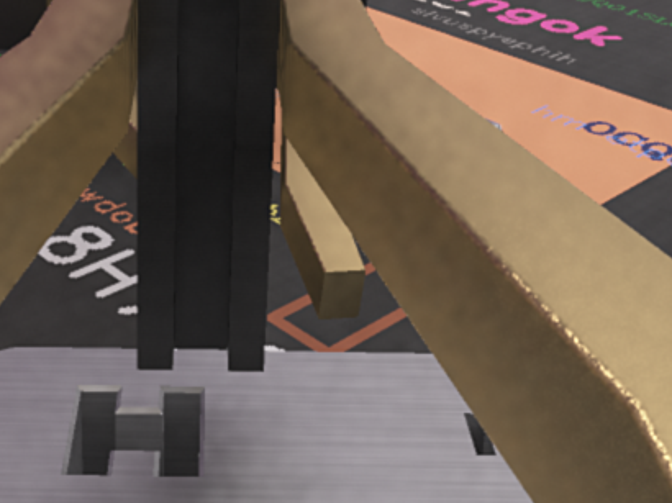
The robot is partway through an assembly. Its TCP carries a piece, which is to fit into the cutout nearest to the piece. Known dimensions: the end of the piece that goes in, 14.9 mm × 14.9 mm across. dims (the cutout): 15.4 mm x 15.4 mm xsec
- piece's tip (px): (201, 336)
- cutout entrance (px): (136, 428)
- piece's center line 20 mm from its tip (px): (204, 190)
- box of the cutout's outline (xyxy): [66, 387, 200, 473]
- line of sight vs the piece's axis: 56 degrees
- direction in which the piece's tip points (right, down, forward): [-0.03, 0.94, 0.33]
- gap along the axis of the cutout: 9.9 mm
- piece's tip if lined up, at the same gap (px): (136, 360)
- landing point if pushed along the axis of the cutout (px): (199, 402)
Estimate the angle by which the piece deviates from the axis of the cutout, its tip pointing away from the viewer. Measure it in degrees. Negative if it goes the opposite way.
-1
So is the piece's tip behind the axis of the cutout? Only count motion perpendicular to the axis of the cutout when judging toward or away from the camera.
yes
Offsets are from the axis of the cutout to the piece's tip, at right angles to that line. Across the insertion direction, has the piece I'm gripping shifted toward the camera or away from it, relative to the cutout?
It has shifted away from the camera.
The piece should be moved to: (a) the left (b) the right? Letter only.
a
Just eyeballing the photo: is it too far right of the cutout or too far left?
It's too far right.
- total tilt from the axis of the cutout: 1 degree
